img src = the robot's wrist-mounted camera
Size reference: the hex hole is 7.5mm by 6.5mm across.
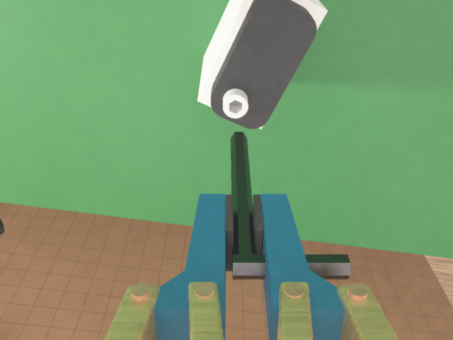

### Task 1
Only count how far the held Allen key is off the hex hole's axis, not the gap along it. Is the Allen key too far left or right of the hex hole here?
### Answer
right

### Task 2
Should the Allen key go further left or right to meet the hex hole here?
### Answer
left

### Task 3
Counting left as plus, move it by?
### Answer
0.8 mm
